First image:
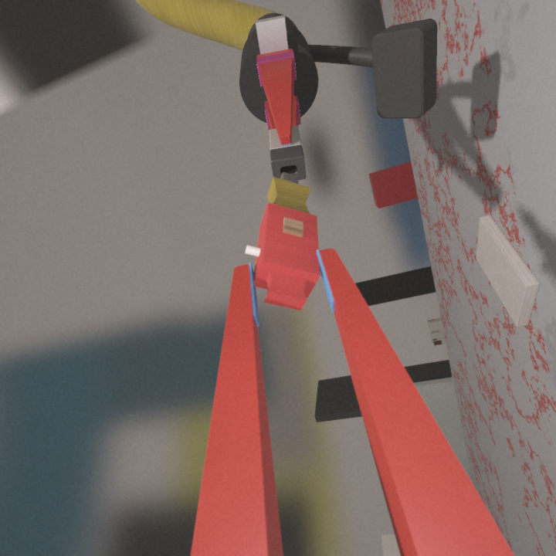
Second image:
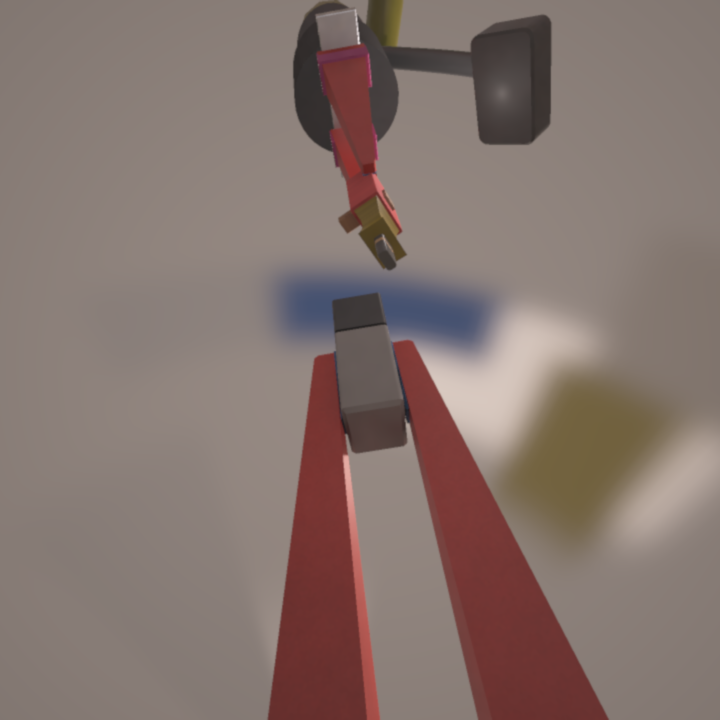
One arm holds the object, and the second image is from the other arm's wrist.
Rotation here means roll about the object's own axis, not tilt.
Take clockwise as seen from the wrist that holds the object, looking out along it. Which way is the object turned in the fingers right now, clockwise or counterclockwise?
clockwise
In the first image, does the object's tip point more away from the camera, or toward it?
away
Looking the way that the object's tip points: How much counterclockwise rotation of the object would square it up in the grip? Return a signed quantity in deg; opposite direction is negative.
25
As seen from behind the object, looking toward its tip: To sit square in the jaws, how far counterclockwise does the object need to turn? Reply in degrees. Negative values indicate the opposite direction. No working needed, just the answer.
25
